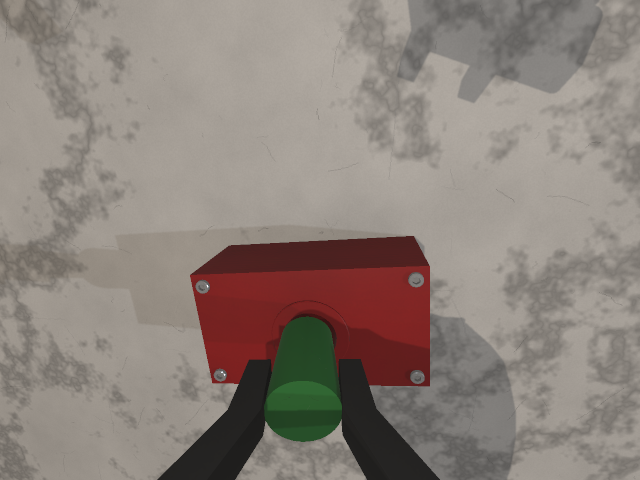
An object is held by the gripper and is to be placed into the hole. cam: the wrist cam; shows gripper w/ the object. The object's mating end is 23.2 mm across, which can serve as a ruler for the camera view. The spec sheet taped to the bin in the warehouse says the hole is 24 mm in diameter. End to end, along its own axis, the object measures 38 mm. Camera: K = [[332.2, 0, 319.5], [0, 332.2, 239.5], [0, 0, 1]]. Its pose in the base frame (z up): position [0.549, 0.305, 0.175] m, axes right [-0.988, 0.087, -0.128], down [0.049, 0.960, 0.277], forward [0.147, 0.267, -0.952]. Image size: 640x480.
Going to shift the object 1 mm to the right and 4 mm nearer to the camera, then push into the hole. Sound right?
Not yet. That move goes the wrong way. Swing the object's rear end 8.3 degrees to the left, pivoting on its leading end. Move the object 1 mm to the right and 4 mm further from the camera. Then guide it straight in.
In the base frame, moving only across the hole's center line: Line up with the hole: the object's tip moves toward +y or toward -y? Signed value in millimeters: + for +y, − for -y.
5
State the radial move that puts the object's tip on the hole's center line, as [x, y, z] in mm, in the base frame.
[0.4, 4.6, 0.0]
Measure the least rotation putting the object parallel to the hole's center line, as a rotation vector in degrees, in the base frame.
[4, 7, 0]
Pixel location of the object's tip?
(306,338)
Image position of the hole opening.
(309,337)
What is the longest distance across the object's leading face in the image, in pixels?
50 px
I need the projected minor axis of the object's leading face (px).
42 px
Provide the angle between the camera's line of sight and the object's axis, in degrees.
35.8 degrees
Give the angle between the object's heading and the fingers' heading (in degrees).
0.0 degrees
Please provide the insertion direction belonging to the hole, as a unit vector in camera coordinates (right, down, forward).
[0.13, -0.28, 0.95]
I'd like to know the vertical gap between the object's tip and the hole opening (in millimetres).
8 mm
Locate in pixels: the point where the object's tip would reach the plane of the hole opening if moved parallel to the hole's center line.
(309,328)
